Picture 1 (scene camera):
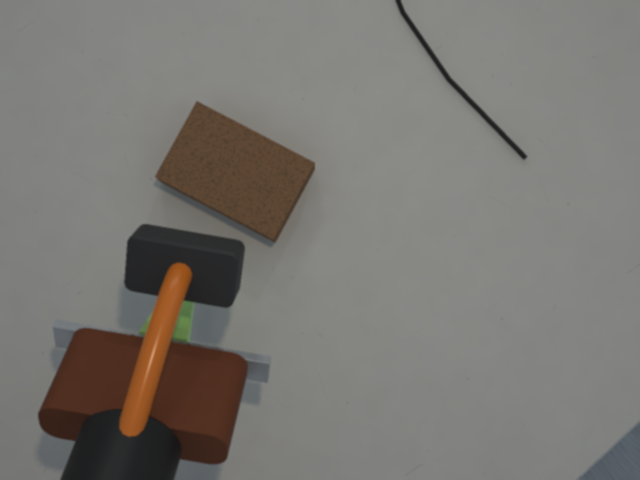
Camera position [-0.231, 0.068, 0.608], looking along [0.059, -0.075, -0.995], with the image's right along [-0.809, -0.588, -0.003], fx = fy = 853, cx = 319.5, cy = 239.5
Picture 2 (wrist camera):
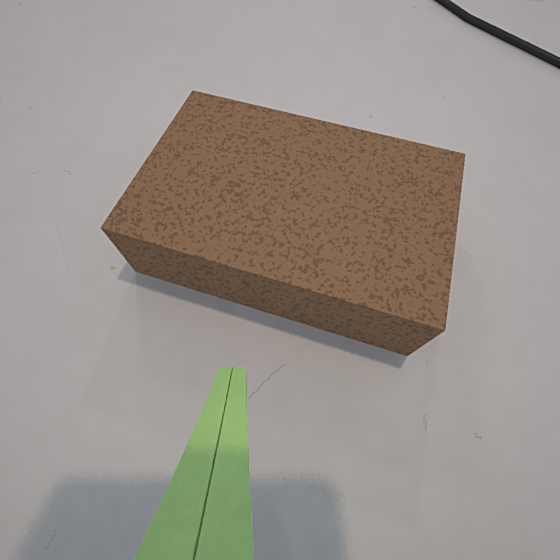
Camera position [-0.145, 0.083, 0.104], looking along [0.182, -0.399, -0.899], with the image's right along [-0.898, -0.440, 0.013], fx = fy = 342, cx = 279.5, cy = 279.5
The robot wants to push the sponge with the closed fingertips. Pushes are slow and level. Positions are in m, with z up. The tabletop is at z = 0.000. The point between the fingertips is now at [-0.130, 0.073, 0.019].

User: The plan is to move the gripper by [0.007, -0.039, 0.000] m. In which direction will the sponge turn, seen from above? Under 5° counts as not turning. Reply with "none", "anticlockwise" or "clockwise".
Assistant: none

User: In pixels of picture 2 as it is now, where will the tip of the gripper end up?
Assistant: [279, 244]

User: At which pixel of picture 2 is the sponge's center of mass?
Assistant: [293, 215]
